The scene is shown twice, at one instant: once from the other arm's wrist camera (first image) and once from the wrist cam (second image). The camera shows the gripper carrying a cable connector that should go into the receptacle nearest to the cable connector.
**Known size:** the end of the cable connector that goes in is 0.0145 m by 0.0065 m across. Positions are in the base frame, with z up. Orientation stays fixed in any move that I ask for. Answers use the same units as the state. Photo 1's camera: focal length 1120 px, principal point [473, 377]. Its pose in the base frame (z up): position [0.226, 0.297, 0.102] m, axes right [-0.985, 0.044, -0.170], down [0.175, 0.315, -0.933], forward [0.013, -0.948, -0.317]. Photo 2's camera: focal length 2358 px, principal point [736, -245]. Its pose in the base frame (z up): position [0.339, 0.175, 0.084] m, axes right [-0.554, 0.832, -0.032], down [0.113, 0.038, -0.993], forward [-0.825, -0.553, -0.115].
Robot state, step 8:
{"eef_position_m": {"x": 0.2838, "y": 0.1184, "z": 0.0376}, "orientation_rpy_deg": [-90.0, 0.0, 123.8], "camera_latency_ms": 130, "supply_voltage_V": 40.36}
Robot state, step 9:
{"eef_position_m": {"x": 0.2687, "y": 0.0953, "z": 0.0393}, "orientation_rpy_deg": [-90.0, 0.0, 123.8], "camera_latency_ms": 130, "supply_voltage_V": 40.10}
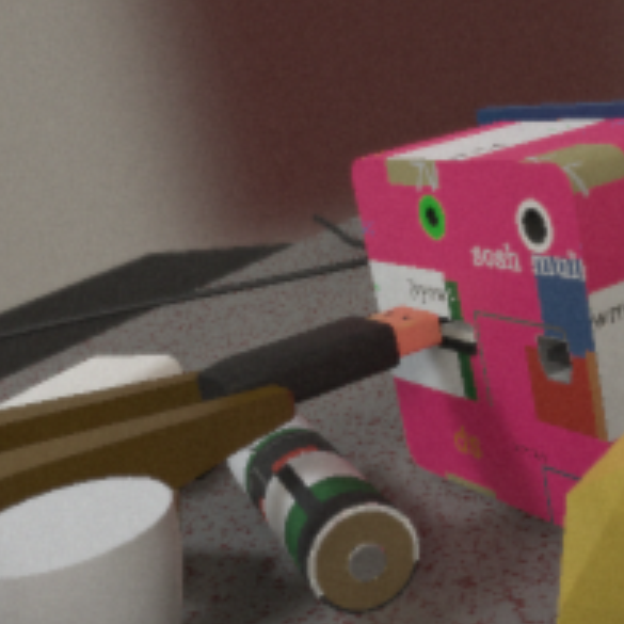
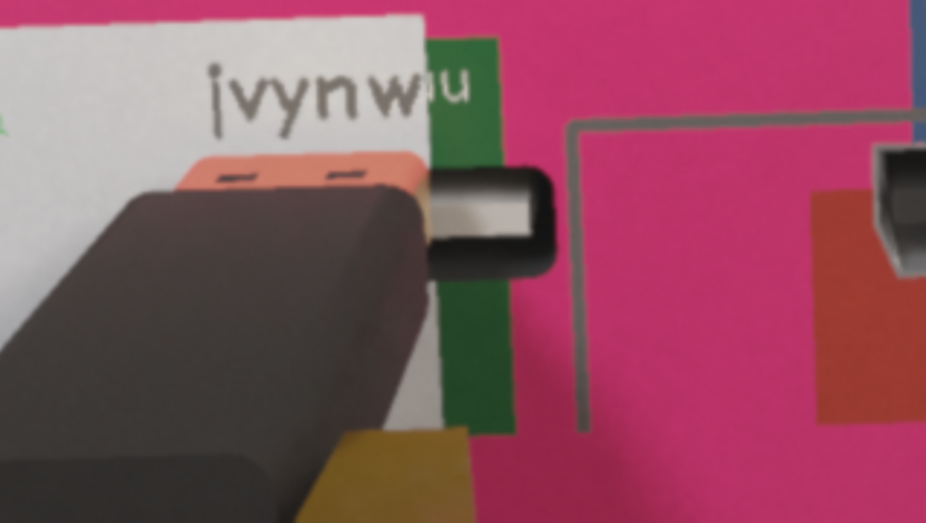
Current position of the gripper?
{"x": 0.2687, "y": 0.0953, "z": 0.0393}
